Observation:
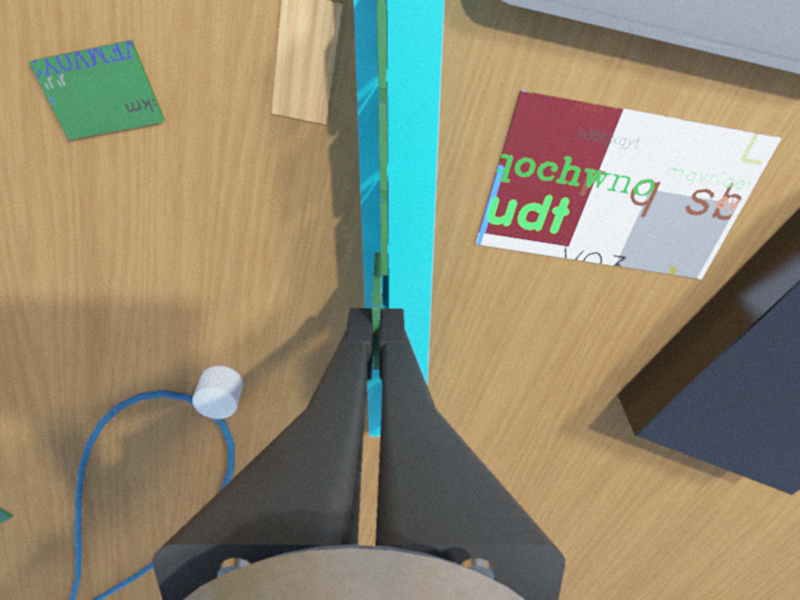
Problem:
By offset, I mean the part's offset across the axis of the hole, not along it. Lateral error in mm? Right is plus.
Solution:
-2 mm
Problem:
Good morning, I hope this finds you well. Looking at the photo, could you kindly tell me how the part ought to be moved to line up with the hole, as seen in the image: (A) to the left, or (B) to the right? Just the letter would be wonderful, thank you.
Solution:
B
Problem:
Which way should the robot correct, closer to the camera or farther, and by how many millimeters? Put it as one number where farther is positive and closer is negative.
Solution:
+1 mm
